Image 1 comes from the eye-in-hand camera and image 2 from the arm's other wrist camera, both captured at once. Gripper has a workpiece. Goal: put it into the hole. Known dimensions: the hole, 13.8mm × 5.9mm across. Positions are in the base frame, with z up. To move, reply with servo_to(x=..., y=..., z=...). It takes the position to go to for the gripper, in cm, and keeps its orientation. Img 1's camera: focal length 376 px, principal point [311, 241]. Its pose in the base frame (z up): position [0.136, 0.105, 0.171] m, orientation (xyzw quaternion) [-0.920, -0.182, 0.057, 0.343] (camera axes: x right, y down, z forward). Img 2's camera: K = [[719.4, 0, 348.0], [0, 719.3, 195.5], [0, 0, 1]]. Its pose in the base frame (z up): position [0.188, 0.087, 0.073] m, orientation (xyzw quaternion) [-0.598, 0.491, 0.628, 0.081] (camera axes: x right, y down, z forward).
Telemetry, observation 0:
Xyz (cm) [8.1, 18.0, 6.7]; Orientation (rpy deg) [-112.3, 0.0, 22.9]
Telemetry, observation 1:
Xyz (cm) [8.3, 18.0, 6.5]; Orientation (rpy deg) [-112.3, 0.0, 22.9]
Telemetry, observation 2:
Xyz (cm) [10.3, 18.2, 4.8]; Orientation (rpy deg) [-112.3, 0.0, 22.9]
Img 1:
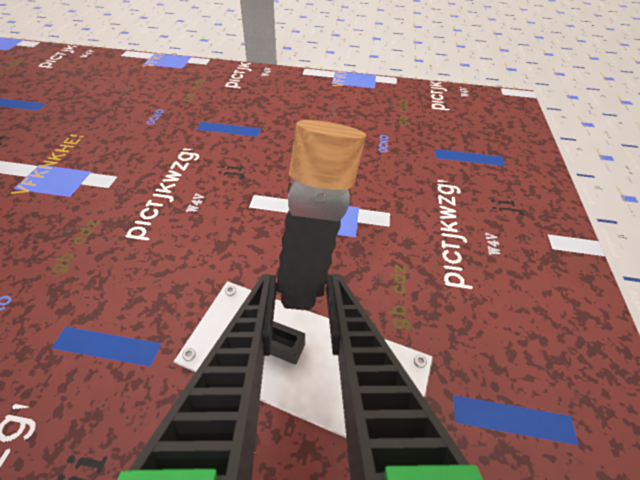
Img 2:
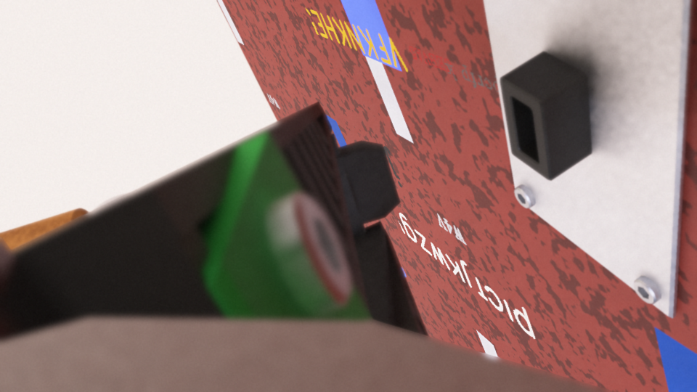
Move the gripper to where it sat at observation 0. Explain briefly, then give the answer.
Now at [10.3, 18.2, 4.8]
Move by [-2.2, -0.2, 1.9]
x: 10.3 - 2.2 = 8.1
y: 18.2 - 0.2 = 18.0
z: 4.8 + 1.9 = 6.7
Answer: servo_to(x=8.1, y=18.0, z=6.7)

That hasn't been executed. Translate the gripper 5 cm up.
servo_to(x=10.3, y=18.2, z=9.8)

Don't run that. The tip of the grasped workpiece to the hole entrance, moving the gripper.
servo_to(x=9.6, y=18.0, z=2.1)
